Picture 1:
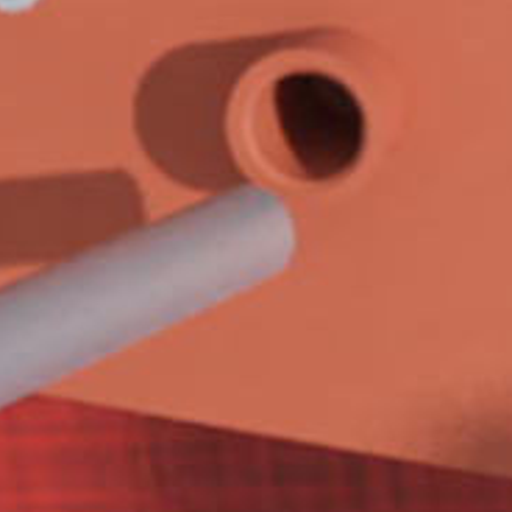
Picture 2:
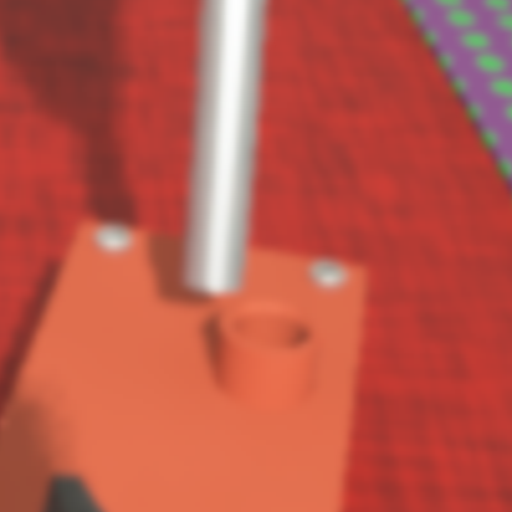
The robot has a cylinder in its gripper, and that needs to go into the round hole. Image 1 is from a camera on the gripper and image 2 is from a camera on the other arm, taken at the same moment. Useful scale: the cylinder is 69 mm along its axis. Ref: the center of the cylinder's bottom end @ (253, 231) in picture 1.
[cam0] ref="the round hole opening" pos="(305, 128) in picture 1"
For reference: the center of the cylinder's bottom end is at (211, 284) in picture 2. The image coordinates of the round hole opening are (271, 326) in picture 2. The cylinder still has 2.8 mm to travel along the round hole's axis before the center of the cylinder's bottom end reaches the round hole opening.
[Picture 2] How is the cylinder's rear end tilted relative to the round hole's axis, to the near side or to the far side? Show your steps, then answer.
If it were straight, the cylinder would be seen about 59° from end-on
It's seen about 80° from end-on
Its rear end leans 80 - 59 = 21° to the far side, so its tip points to the near side
Answer: far side
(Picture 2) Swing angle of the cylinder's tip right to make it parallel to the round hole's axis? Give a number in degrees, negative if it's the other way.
-2
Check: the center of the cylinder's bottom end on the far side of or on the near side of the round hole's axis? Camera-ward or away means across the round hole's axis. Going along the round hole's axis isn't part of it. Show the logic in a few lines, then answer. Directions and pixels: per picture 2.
Picture 2: tip at (211, 284), round hole at (271, 326)
Picture 1: tip at (253, 231), round hole at (305, 128)
Let g be the gap along the axis, d the offset away from picture 2's camera, and s the offset to the right in picture 2
s ≈ -7.9 mm
In picture 2 it looks 3.8 mm out along the axis: 0.85 g + 0.52 d + 0.01 s = 3.8
In picture 1 it looks 2.5 mm across the axis (right is positive): -0.79 d - 0.62 s = 2.5
Solving: g = 2.7 mm, d = 3.0 mm
Answer: far side
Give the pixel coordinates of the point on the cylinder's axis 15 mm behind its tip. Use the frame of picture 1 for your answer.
(132, 285)
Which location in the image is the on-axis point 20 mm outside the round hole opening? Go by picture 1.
(236, 201)
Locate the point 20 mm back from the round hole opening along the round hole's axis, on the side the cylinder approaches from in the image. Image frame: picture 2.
(292, 180)
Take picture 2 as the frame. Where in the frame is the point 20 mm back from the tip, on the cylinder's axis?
(225, 122)
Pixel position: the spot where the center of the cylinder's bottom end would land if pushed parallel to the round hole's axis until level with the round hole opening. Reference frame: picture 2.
(209, 304)
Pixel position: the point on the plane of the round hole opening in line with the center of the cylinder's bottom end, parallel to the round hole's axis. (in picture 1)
(262, 220)
